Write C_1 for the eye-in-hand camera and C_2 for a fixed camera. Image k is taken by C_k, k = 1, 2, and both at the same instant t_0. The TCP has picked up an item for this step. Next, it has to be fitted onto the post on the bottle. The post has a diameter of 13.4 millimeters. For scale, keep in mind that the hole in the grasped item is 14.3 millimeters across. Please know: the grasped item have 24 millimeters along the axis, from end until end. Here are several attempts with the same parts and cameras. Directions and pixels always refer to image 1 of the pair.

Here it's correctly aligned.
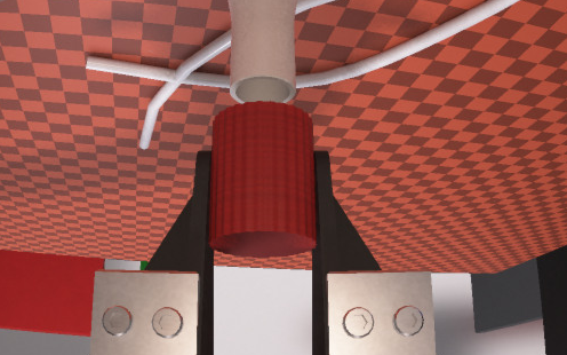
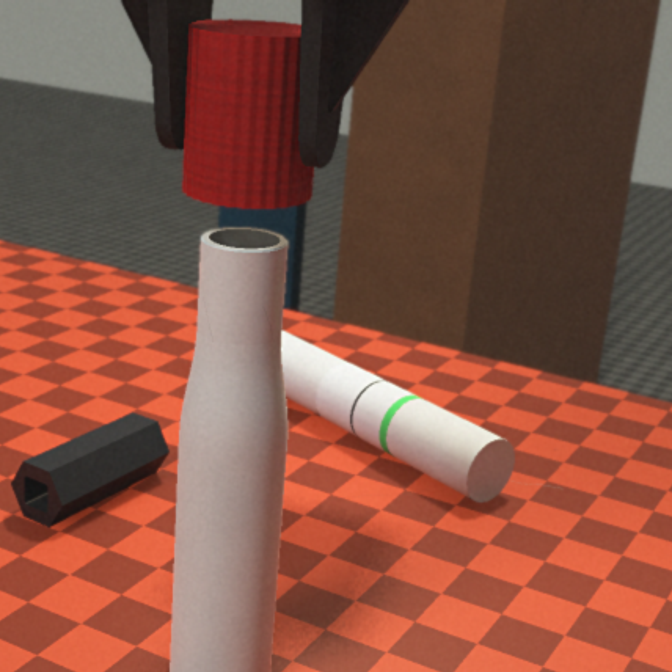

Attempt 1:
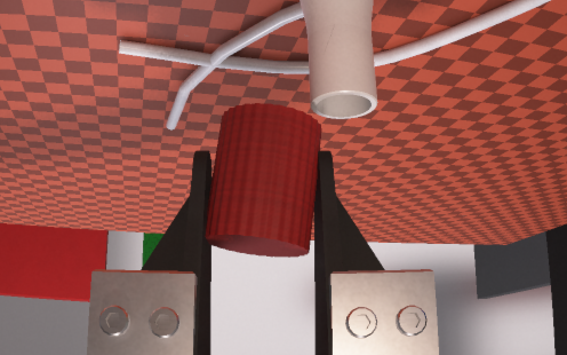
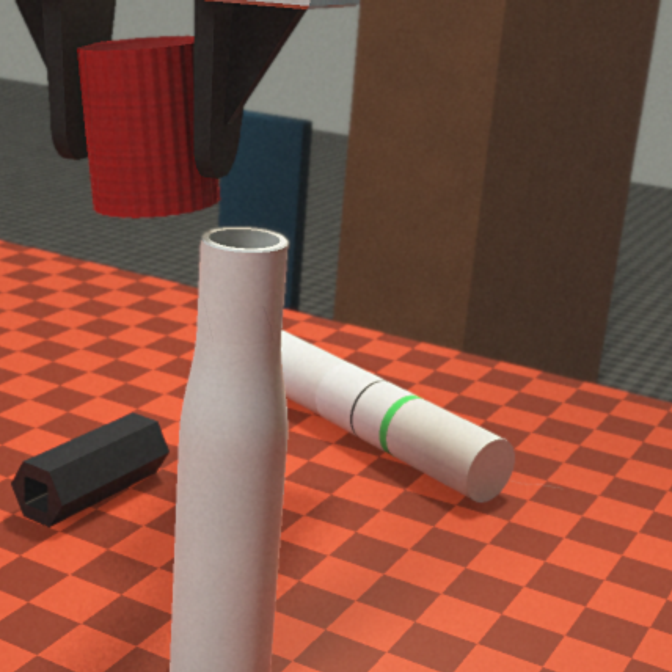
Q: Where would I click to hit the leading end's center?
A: (271, 124)
